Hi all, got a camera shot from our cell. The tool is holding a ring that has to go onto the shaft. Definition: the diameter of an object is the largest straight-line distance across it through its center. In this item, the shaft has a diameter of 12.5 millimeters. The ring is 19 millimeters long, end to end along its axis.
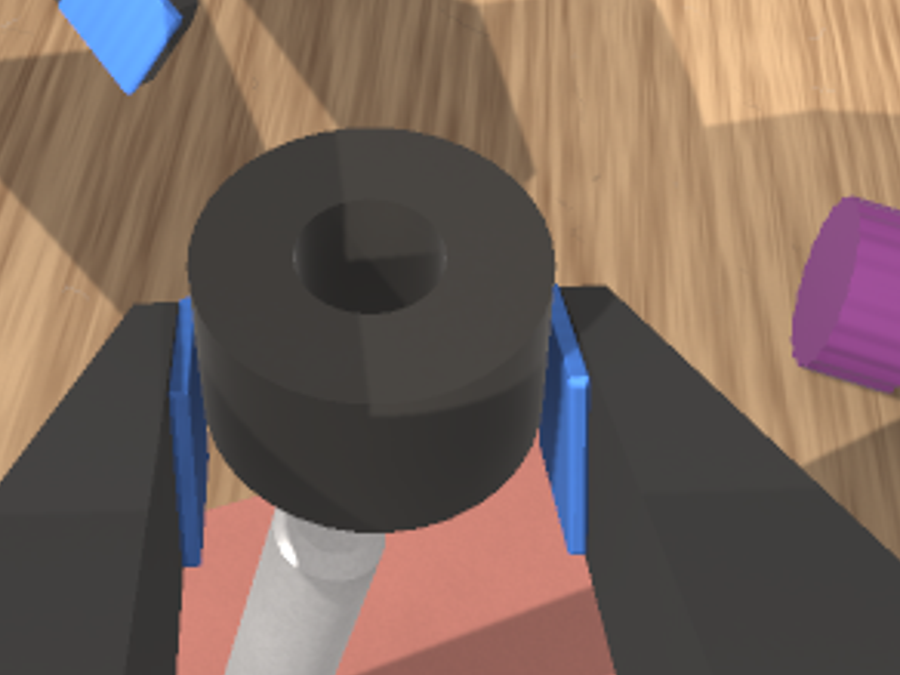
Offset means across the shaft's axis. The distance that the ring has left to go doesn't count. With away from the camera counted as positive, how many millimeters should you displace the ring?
2.5 mm
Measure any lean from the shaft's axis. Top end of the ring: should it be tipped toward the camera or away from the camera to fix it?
away
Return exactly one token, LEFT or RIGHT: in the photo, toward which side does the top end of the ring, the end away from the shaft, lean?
LEFT
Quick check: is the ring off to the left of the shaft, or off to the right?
It's off to the left.
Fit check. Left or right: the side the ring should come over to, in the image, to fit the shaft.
Right
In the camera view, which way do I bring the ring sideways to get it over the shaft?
To the right
